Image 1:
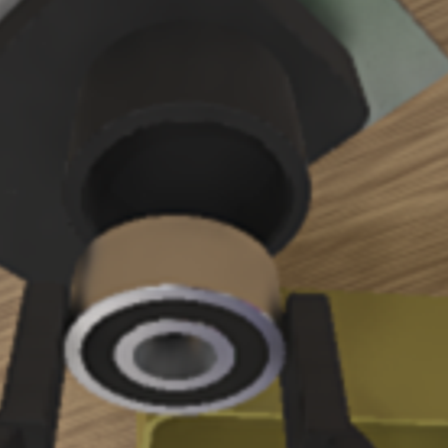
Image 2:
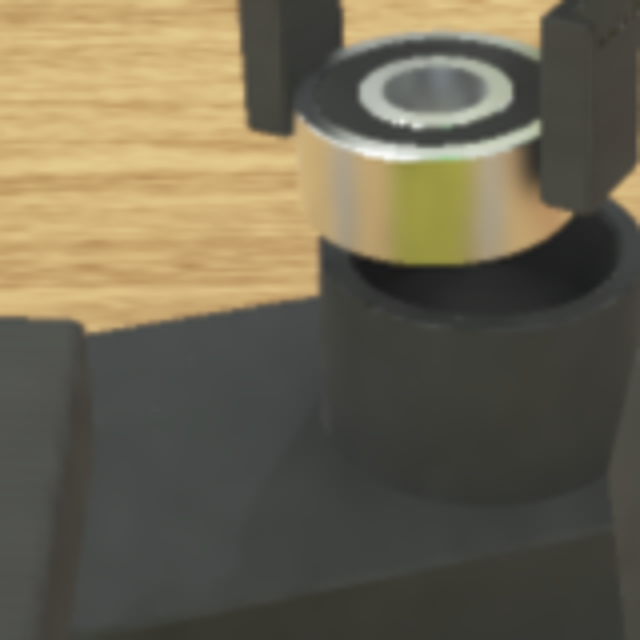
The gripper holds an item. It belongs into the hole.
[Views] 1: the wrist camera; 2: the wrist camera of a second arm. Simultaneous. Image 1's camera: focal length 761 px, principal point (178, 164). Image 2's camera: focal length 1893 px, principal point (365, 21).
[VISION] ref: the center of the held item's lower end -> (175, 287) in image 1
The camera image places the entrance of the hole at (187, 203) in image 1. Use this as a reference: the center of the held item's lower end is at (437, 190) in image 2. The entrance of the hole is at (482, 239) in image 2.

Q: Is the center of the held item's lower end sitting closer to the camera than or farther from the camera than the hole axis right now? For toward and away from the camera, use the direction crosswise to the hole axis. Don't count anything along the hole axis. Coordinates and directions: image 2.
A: closer
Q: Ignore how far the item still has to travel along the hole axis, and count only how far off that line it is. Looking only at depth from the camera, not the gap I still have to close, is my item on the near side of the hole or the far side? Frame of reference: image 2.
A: It's on the near side.
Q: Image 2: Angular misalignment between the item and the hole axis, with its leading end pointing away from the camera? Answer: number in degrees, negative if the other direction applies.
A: 1
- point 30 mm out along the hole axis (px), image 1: (189, 321)
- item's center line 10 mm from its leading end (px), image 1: (175, 328)
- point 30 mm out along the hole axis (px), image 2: (484, 62)
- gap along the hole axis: 0.0132 m
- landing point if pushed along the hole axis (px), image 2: (437, 268)
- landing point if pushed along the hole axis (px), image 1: (175, 239)
